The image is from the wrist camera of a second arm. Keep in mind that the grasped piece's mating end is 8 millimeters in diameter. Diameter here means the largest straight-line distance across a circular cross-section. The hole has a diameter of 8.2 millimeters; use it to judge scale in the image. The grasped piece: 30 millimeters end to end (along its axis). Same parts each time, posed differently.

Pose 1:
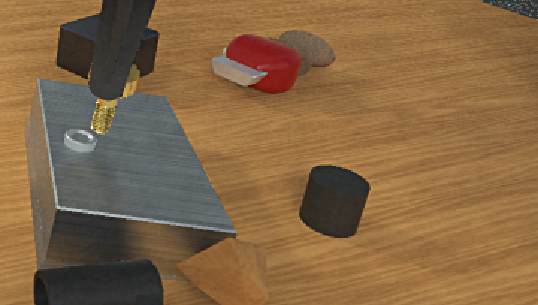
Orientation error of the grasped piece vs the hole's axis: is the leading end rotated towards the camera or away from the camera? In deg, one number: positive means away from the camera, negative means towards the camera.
12

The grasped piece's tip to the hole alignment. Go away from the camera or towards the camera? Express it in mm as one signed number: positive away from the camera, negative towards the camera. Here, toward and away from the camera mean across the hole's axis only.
-6

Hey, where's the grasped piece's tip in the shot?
[99, 127]

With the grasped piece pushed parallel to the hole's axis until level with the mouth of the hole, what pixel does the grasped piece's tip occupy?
[98, 133]

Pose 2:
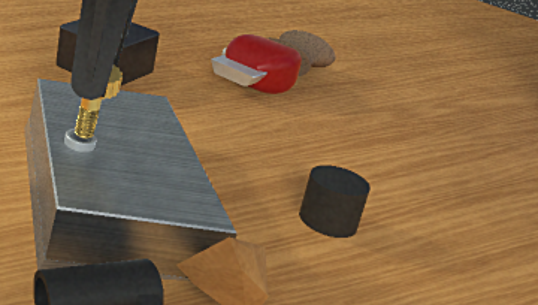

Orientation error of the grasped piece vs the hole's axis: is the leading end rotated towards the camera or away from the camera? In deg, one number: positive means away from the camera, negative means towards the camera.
7

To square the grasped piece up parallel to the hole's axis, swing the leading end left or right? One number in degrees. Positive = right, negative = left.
0

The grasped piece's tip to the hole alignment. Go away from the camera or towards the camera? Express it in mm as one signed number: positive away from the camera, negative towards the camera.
-2

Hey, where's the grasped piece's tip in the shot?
[84, 133]

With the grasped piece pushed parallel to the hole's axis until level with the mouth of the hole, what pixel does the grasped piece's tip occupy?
[83, 134]
